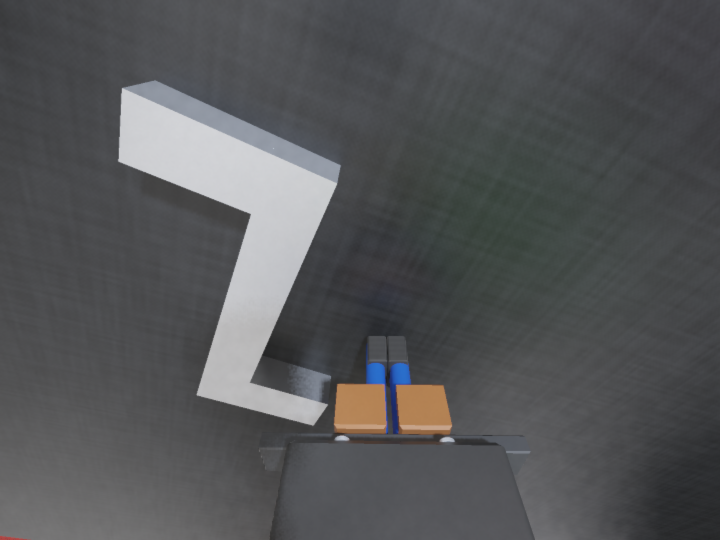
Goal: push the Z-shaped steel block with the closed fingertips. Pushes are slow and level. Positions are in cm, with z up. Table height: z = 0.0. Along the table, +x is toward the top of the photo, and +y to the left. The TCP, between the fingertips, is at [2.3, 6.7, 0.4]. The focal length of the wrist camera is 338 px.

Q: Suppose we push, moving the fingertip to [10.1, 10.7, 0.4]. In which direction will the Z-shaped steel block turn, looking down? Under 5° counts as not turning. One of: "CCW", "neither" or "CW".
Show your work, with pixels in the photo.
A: The push goes from [385, 349] to [277, 190].
In the photo, it goes mostly up.
The center of mass is at [256, 300]. Projected to the push's height, it's at [258, 294].
The push's line passes right of the center of mass.
Pushing up, right of the center of mass, turns it counterclockwise.
Answer: CCW

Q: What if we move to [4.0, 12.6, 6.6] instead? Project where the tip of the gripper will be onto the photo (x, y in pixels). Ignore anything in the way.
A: [194, 470]

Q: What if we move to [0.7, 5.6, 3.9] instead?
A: [415, 441]

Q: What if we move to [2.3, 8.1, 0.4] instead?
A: [355, 348]

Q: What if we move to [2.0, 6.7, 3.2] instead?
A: [388, 407]

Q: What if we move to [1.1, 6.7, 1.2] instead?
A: [385, 378]
